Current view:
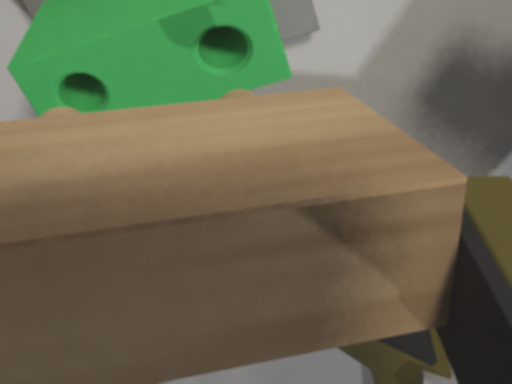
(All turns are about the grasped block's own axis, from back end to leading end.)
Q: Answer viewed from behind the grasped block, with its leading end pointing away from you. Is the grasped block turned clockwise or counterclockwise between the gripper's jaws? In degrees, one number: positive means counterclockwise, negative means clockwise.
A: 2
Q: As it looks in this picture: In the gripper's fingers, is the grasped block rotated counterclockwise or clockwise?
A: counterclockwise
